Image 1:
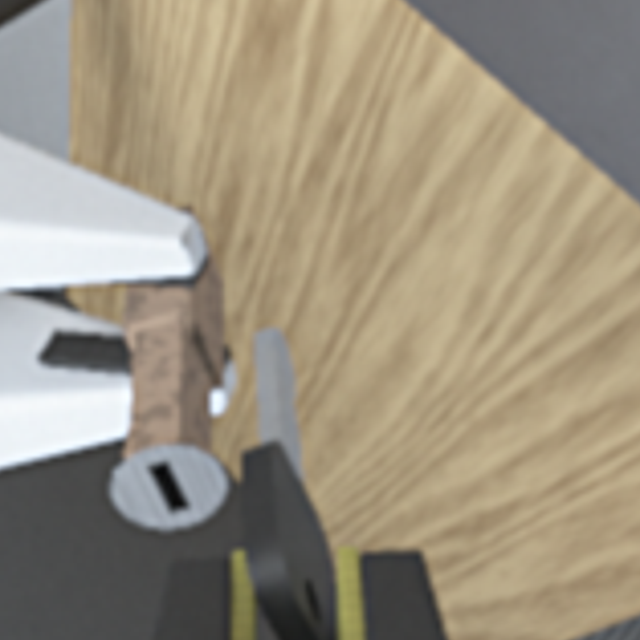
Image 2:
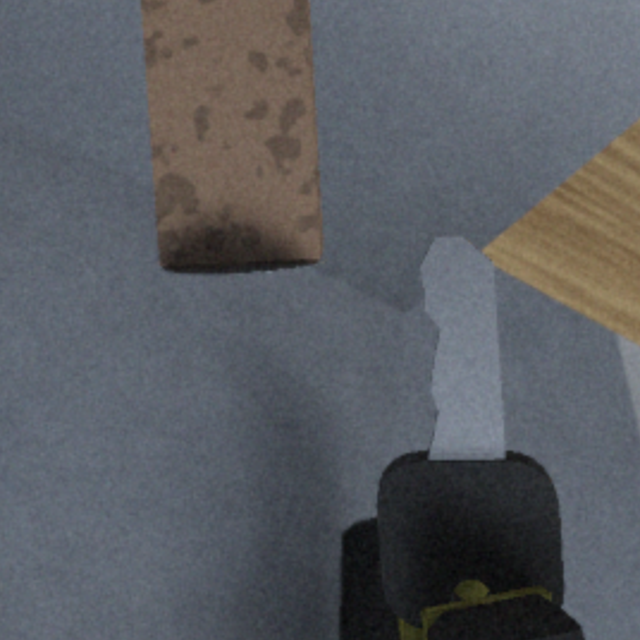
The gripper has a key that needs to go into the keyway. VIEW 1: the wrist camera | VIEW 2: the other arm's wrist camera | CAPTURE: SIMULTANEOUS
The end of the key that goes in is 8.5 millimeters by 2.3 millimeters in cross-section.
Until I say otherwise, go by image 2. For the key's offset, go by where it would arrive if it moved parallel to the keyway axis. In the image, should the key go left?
Yes

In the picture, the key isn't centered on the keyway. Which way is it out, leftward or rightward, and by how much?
Rightward, 18.8 mm

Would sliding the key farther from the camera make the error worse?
Yes

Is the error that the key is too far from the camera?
Yes

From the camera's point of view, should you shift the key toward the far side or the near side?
The near side
